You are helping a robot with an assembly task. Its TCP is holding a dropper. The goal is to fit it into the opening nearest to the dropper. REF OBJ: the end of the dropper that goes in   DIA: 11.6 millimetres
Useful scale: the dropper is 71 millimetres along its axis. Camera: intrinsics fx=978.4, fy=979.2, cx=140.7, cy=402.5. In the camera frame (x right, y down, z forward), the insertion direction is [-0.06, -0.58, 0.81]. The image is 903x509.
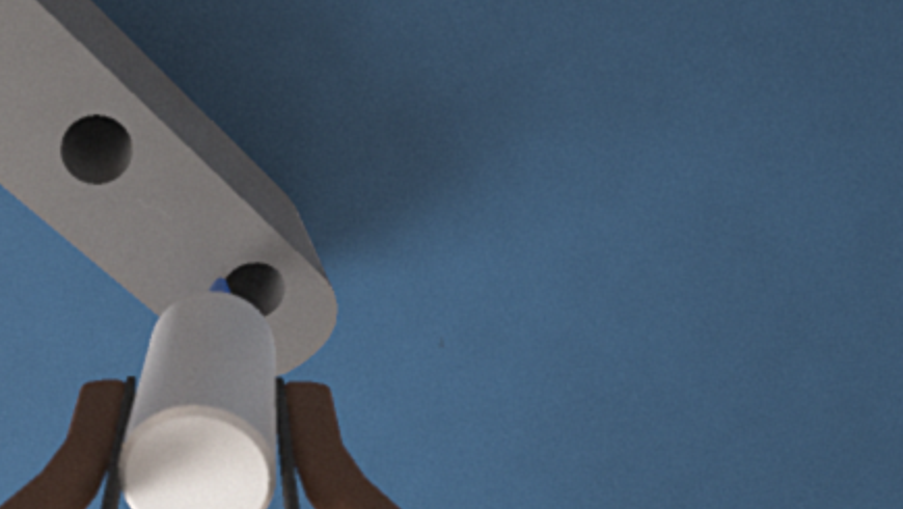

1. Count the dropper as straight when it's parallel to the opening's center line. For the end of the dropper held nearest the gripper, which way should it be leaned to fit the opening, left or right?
right
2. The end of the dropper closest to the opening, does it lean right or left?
It leans right.
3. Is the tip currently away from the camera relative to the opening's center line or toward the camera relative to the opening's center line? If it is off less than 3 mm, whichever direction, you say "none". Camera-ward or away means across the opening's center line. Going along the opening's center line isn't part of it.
Toward
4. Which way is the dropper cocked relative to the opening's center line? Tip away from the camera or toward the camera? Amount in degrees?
Away, 11 deg
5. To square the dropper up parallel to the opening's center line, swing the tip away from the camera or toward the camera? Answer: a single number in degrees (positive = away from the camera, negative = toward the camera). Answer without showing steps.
-11
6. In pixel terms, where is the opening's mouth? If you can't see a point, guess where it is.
[252, 291]
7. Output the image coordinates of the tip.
[220, 283]
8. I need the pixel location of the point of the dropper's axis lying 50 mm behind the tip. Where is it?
[205, 404]
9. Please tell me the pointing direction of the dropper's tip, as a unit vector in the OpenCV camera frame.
[0.11, -0.46, 0.88]
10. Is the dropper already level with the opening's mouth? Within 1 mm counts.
Yes
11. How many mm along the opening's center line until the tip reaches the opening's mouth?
0.4 mm
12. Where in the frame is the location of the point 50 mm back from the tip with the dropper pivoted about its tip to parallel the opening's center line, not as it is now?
[263, 446]
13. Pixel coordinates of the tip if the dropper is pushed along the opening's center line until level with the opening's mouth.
[220, 282]
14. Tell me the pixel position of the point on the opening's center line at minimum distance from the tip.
[253, 292]
